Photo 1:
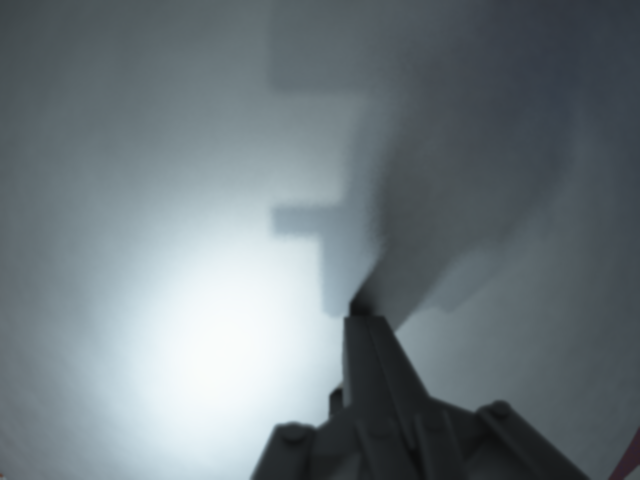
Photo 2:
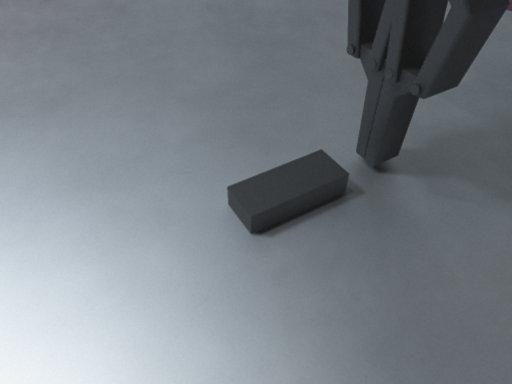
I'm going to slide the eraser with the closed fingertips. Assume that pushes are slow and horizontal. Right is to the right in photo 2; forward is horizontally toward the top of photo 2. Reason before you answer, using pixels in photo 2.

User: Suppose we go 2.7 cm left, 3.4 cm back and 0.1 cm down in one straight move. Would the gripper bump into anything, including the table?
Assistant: Path of the gripper's tip: (376, 153) to (334, 200)
Height above the table: 0.4 cm to 0.4 cm
After 2.3 cm, a finger hits the eraser at (345, 186).
Answer: Yes
